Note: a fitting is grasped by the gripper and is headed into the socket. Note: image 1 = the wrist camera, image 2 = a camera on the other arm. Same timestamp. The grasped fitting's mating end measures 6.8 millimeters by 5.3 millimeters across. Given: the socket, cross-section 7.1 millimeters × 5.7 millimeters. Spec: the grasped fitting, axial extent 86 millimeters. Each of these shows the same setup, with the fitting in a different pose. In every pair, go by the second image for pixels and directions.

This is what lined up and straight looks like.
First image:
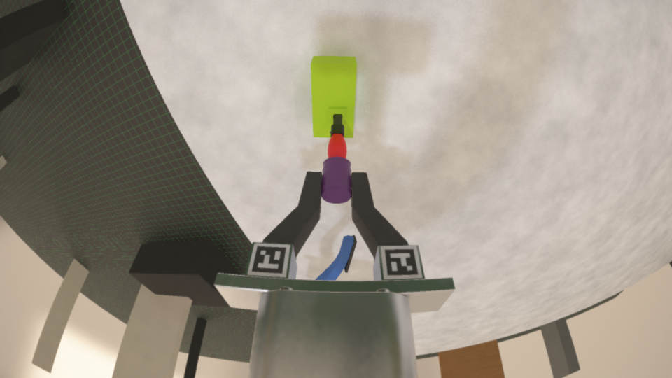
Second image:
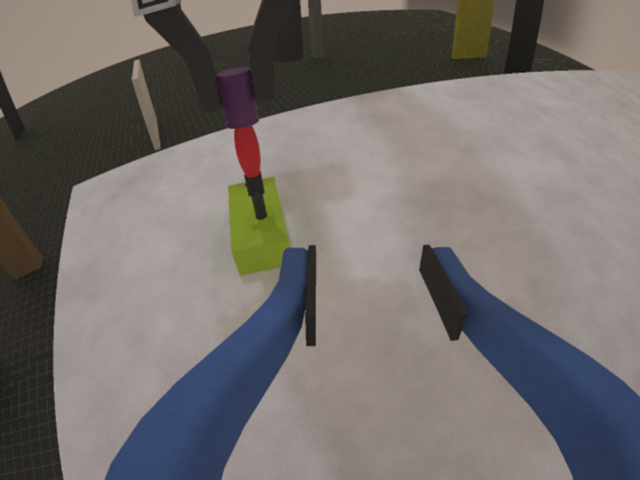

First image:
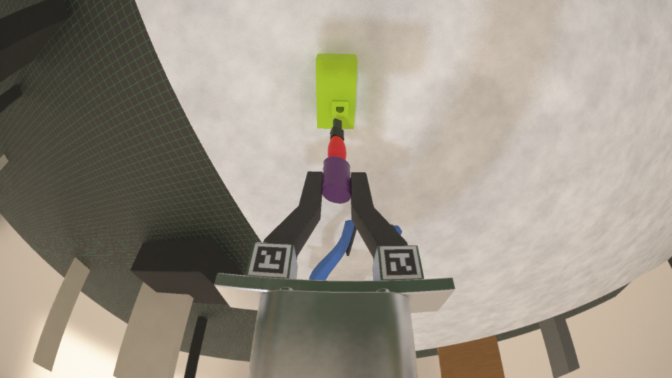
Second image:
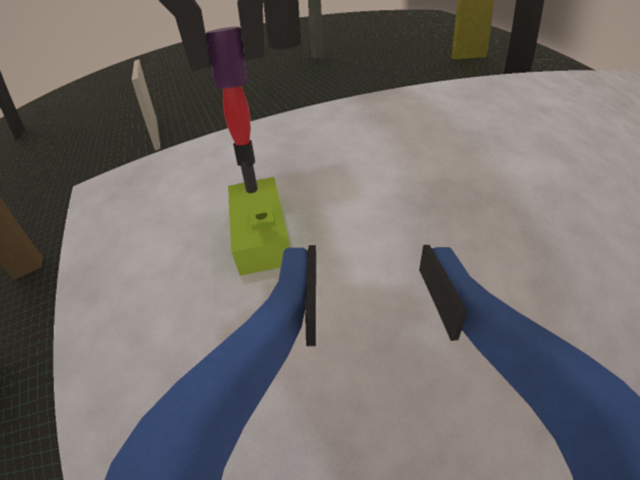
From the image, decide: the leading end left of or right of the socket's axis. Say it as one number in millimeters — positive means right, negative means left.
-2.1

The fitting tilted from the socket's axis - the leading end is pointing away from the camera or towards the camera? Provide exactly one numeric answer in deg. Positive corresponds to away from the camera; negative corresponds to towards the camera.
-3.0

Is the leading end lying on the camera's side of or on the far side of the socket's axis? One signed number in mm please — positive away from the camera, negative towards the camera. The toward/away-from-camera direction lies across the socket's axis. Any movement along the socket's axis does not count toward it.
-0.6

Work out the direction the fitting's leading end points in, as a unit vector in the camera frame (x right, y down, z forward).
[0.05, 0.73, 0.69]

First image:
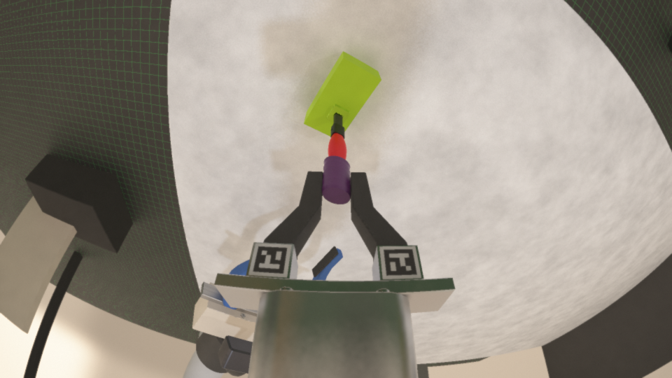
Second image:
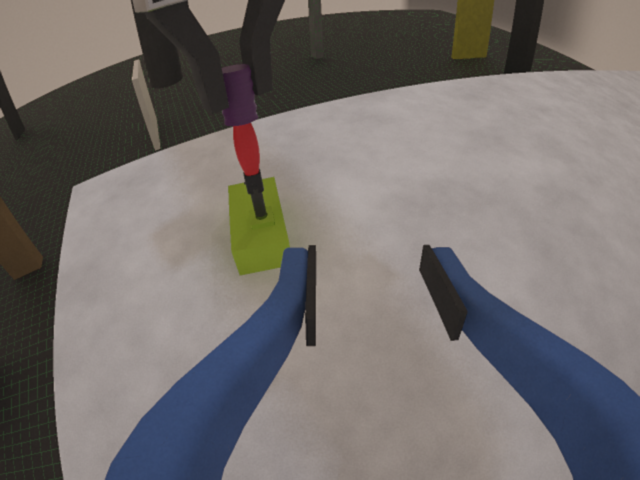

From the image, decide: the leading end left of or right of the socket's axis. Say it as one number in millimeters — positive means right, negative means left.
-0.1

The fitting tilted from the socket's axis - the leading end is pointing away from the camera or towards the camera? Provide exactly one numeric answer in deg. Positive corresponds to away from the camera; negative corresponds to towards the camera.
-0.2

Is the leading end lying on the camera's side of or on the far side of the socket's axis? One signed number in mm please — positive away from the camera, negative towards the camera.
0.0

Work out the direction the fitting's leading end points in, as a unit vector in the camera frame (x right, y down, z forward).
[0.05, 0.69, 0.72]

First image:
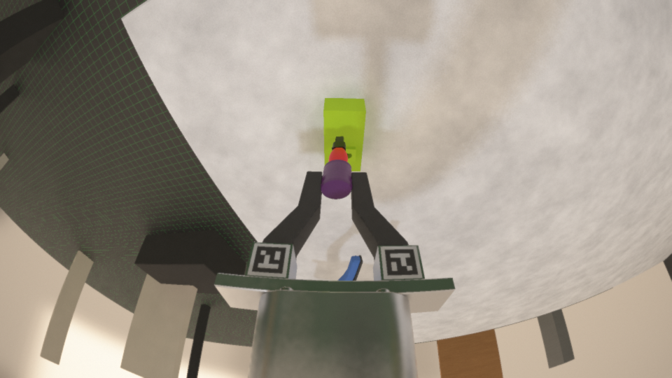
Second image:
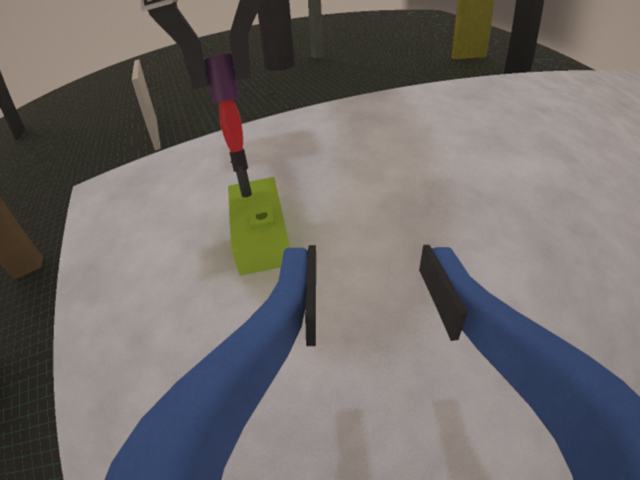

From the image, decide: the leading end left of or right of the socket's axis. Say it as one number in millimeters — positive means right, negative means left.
-5.8

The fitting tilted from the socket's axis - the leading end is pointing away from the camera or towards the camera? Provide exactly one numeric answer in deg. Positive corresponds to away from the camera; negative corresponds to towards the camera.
-18.5

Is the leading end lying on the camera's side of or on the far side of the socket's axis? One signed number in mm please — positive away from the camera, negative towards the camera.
19.2

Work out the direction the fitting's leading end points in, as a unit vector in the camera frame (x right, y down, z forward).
[0.14, 0.87, 0.48]
